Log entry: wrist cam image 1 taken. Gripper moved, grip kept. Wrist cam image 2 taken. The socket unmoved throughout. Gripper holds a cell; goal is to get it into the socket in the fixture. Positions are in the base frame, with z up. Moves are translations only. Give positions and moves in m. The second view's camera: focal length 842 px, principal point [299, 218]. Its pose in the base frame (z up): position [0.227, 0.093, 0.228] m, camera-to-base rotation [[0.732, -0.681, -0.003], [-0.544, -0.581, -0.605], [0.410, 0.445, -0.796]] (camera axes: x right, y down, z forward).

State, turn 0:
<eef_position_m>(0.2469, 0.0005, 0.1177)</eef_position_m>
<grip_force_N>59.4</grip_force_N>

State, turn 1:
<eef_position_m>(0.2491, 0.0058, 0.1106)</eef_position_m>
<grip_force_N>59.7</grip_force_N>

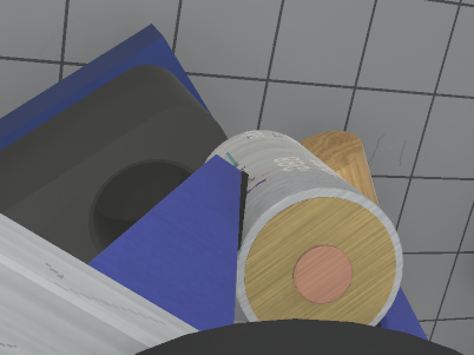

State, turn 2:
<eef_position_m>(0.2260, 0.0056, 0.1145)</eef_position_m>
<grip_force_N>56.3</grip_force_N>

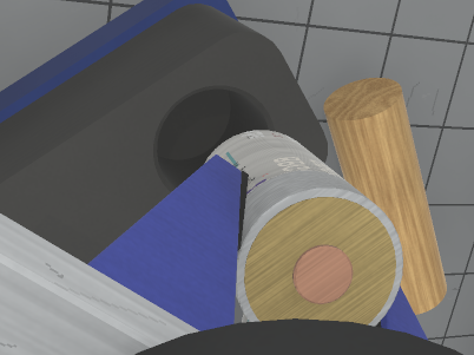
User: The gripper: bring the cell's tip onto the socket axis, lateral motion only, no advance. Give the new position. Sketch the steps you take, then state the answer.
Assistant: Now at (0.2260, 0.0056, 0.1145)
Move by (-0.0001, 0.0009, -0.0001)
x: 0.2260 - 0.0001 = 0.2259
y: 0.0056 + 0.0009 = 0.0065
z: 0.1145 - 0.0001 = 0.1144
Final answer: (0.2259, 0.0065, 0.1144)
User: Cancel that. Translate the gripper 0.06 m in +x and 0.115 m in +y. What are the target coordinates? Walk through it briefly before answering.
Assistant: Now at (0.2260, 0.0056, 0.1145)
Move by (0.0600, 0.1150, 0.0000)
x: 0.2260 + 0.0600 = 0.2860
y: 0.0056 + 0.1150 = 0.1206
z: 0.1145 + 0.0000 = 0.1145
Final answer: (0.2860, 0.1206, 0.1145)
